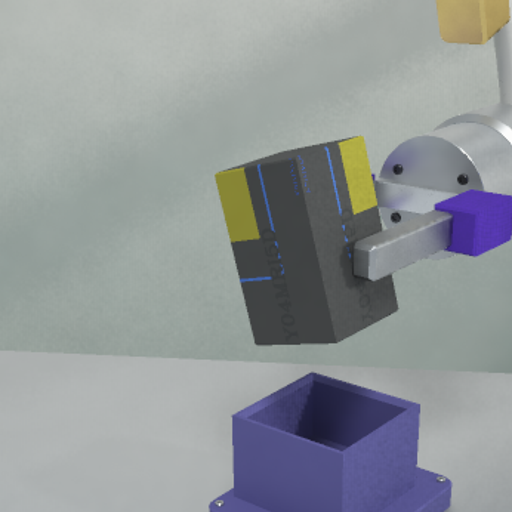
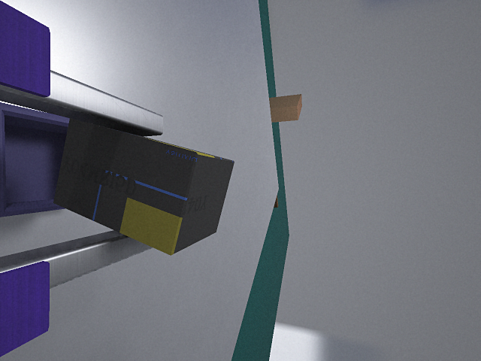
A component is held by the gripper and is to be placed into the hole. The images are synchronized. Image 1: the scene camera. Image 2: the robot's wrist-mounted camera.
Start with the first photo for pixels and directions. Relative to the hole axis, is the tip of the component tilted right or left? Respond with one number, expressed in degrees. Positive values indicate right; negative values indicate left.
+13
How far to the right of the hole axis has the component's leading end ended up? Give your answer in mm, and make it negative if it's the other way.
0
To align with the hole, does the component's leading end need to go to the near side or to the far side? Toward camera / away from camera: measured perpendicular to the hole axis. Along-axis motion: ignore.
near side
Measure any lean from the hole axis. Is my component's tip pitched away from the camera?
No.
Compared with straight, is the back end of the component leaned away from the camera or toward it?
Away from the camera
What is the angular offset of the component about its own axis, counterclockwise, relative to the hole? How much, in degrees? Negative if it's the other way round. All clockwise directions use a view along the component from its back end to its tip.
-1
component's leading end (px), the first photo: (327, 328)
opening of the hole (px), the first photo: (326, 409)
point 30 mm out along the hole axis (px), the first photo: (327, 344)
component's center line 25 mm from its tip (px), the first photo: (314, 270)
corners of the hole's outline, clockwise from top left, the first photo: (244, 414), (313, 376), (408, 405), (340, 448)
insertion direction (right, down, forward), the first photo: [0.04, 0.90, 0.43]
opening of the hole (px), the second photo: (57, 163)
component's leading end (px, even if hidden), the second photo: (99, 163)
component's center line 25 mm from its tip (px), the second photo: (133, 175)
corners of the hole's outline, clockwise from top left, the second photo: (6, 114), (93, 131), (94, 199), (8, 207)
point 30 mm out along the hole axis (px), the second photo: (92, 162)
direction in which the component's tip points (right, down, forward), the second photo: [-0.91, -0.27, 0.31]
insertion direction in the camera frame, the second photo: [-0.94, 0.00, 0.33]
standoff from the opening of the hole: 37 mm
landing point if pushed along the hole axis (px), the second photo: (56, 165)
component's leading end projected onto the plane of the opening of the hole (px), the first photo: (325, 408)
